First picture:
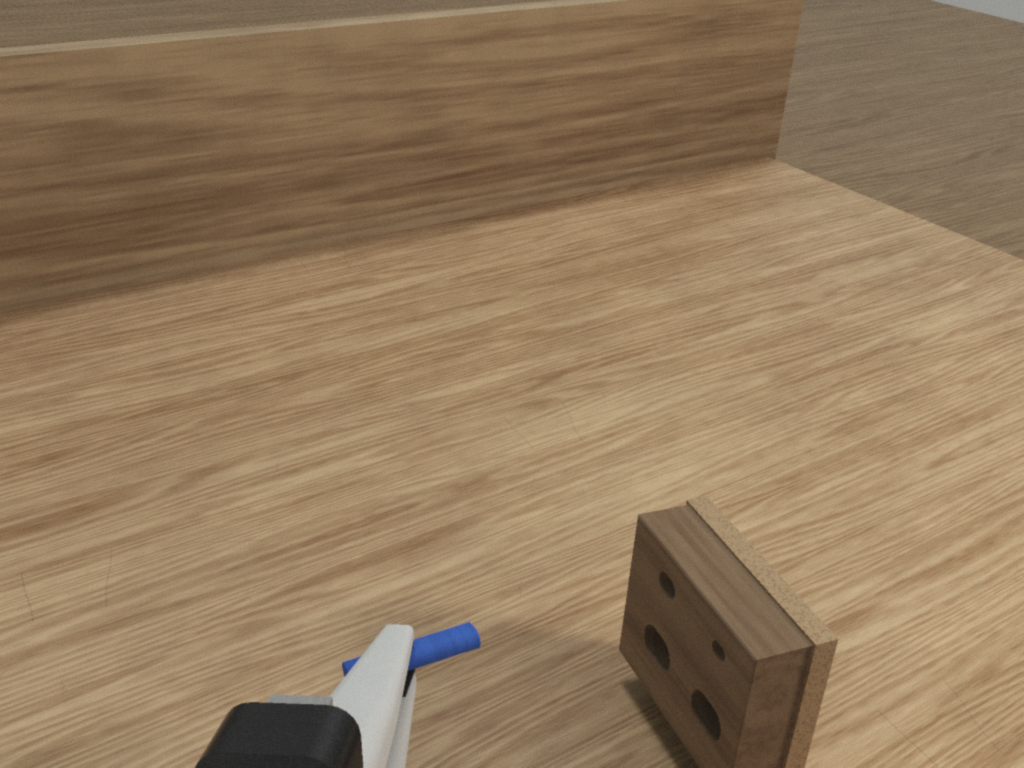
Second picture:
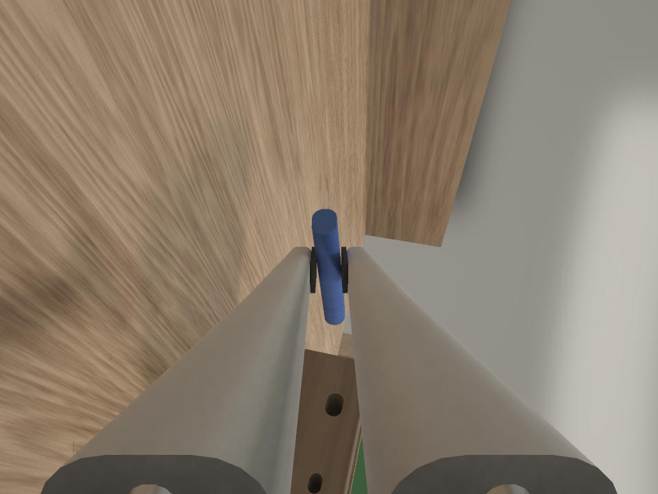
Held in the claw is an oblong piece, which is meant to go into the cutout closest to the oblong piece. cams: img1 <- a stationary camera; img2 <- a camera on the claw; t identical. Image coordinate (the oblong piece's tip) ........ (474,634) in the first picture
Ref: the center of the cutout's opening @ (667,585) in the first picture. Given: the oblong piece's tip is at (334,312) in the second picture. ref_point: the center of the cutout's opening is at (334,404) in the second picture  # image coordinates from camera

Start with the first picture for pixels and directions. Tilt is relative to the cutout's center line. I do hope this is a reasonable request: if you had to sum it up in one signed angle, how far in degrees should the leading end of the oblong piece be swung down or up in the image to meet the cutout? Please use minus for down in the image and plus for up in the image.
-4.8°
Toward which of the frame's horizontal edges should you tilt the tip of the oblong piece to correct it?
Toward the bottom edge
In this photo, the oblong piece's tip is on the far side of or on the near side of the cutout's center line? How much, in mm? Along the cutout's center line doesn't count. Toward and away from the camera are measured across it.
2 mm to the near side
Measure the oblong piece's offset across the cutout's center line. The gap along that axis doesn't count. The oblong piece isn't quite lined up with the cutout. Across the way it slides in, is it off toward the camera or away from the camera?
toward
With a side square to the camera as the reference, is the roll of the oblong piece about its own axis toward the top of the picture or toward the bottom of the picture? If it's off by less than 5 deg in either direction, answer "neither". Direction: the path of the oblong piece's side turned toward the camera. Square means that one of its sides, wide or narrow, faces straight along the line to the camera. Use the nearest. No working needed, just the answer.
down
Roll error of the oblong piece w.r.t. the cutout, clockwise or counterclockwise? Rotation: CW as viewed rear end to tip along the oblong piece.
counterclockwise
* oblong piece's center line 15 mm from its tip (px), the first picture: (436,646)
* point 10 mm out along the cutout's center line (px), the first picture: (644,590)
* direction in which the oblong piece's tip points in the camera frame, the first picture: [0.91, -0.22, 0.37]
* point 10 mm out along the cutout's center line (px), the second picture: (334,395)
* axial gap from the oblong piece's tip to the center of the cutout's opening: 82 mm
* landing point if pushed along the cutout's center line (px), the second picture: (333,410)
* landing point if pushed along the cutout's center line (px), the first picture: (670,590)
